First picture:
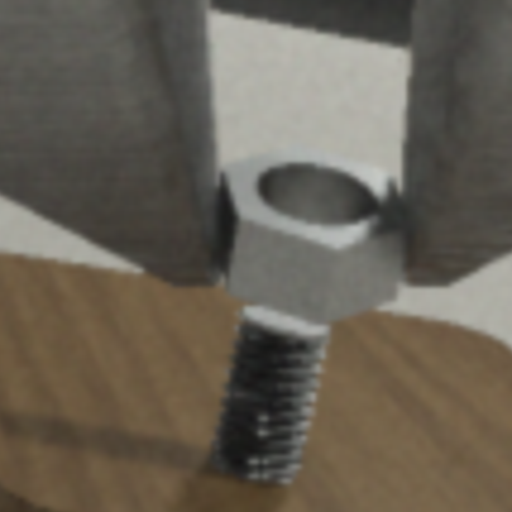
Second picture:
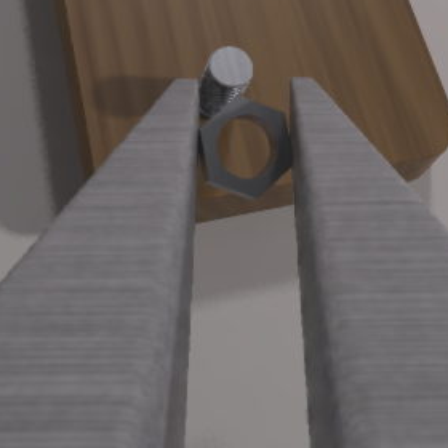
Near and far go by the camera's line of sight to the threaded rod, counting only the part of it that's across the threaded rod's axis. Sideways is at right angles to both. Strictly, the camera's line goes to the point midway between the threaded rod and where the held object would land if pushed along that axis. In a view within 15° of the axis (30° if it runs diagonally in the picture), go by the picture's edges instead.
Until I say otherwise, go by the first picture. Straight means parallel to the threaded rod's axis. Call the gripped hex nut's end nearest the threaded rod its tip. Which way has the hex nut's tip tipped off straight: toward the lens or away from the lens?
Away from the lens, by 18.6°.
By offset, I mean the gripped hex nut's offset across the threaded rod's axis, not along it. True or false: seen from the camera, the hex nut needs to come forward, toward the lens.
False
